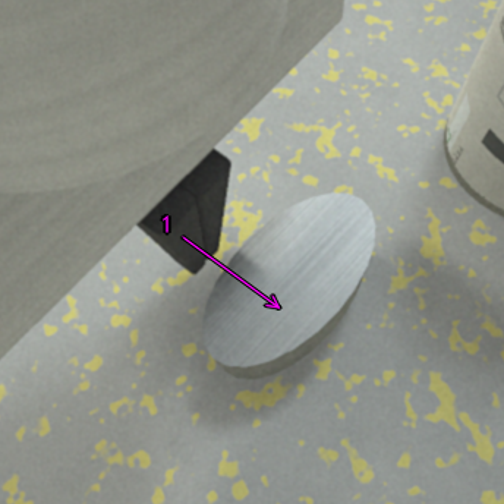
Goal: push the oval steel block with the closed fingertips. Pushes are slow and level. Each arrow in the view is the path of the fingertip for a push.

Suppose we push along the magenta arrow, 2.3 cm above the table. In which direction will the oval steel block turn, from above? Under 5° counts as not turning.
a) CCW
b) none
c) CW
a
